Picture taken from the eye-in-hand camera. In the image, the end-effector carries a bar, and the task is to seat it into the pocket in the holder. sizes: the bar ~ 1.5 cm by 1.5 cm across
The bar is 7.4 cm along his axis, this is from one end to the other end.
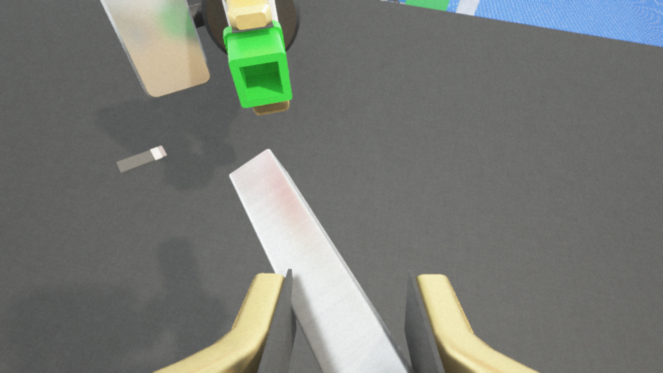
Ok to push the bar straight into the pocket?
No. Tilt the bar's back end 15° left, pivoting on its tip. Turn it 17° clockwise, as seen from its back end. Shift the bar 6.0 mm right and 2.1 mm to the near side. Then push it straight in.

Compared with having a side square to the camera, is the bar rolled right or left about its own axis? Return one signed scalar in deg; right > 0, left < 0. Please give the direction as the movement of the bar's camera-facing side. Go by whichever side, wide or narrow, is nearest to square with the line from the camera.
-9

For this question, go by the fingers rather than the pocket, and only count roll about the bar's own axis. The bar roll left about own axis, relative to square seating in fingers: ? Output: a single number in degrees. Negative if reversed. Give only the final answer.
+17
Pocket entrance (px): (262, 81)
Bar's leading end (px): (260, 174)
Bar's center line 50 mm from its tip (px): (335, 309)
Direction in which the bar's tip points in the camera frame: [-0.48, -0.65, 0.59]

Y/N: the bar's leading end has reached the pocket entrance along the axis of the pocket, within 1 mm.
No
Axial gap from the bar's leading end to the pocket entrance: 52.0 mm
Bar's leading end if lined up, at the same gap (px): (278, 167)
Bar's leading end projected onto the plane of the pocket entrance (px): (248, 87)
